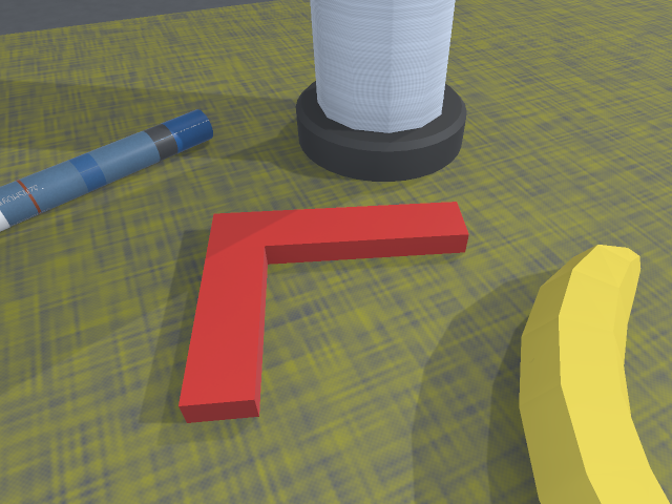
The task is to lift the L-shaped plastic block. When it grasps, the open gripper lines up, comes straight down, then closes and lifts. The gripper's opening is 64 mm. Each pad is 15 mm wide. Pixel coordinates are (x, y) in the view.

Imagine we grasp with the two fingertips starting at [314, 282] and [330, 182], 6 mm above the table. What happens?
It's held firmly, and lifts cleanly.
